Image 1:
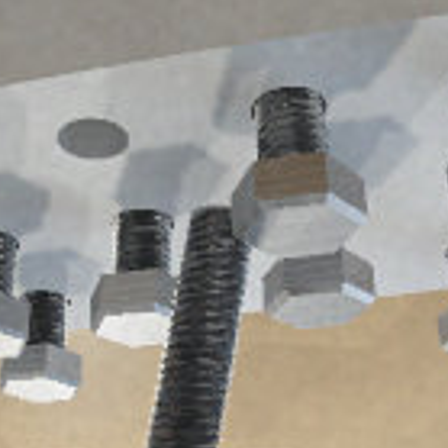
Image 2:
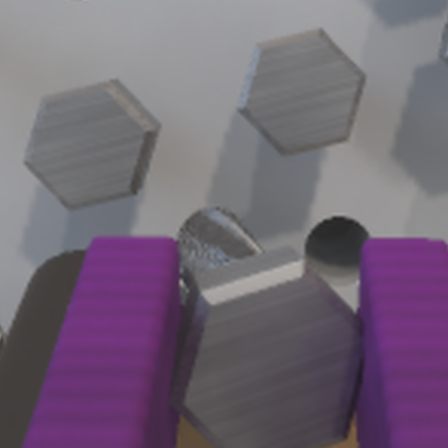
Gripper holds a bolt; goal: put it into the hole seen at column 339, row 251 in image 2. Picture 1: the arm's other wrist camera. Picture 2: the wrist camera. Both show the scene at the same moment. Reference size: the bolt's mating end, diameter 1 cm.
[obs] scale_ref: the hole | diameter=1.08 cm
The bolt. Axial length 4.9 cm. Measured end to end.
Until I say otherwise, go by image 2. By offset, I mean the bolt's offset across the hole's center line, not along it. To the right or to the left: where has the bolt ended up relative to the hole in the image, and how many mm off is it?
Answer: To the left, 19 mm
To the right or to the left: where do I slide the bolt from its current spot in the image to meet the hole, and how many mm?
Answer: To the right, 19 mm
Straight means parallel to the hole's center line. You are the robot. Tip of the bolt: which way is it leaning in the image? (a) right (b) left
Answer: b
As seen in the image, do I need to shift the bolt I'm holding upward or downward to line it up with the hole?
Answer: downward
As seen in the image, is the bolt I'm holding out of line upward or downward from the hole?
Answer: upward
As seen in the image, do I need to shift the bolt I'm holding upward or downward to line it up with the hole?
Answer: downward
